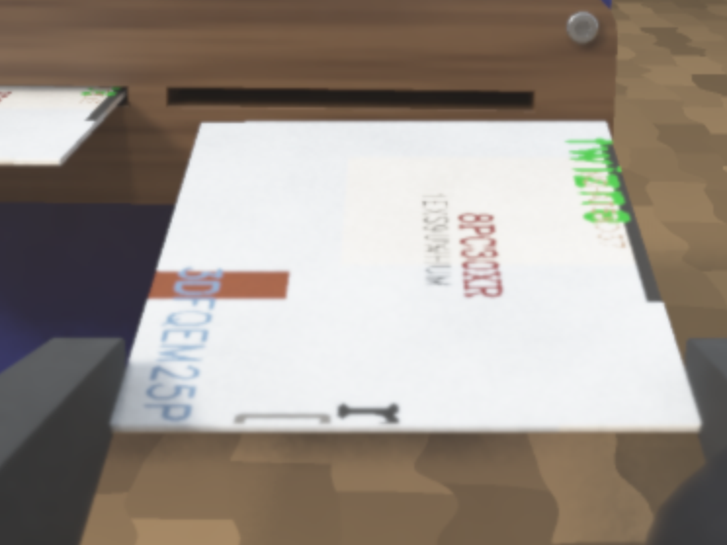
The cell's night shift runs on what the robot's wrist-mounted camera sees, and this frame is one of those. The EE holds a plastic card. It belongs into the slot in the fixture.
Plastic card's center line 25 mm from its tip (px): x=404, y=191
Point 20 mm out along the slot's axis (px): x=347, y=121
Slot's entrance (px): x=351, y=99
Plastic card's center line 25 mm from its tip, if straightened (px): x=403, y=161
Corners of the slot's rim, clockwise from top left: x=167, y=87, x=534, y=92, x=534, y=110, x=167, y=106

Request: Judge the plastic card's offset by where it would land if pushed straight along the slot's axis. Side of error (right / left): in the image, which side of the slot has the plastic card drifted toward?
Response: Right

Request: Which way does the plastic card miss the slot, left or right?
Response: right
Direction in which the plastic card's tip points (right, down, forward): [0.00, -0.45, 0.89]
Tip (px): x=403, y=125

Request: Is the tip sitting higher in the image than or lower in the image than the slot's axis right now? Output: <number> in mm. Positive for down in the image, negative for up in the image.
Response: -2

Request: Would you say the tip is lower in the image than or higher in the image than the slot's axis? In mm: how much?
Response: Higher, 2 mm
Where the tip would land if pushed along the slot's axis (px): x=404, y=85

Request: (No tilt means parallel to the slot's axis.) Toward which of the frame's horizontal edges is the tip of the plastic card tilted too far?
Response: Toward the top edge

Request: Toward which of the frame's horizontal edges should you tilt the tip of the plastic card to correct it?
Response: Toward the bottom edge
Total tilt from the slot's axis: 8.8°
